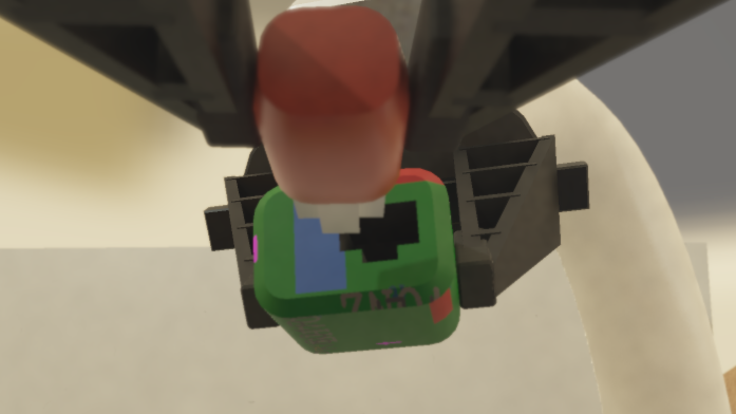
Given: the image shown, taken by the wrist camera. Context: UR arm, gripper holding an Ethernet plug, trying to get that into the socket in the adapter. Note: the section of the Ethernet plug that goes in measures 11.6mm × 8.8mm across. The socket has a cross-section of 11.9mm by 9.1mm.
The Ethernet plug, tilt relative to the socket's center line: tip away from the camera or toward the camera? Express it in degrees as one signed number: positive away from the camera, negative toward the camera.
9.7

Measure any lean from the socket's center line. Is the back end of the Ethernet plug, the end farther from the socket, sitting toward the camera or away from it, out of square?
Toward the camera

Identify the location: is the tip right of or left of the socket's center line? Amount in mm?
Left, 3.4 mm

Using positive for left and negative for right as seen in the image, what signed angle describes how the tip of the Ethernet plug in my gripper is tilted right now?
6.1°

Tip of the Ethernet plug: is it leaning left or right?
Left.

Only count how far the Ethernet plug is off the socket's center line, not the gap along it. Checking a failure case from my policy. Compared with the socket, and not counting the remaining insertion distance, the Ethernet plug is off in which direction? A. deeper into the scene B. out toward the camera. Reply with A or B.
A

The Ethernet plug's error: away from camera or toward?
Away from the camera.

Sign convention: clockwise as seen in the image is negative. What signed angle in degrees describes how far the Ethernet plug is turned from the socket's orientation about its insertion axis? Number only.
-2.6

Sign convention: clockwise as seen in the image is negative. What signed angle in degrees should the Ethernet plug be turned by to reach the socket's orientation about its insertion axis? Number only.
2.6

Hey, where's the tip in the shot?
(340, 195)

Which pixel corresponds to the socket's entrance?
(378, 225)

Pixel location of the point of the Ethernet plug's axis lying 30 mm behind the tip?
(331, 97)

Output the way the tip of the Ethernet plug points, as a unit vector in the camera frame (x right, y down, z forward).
[0.03, 0.18, 0.98]

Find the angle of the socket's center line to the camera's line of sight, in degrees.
24.4°

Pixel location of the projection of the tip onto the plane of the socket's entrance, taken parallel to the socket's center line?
(352, 223)
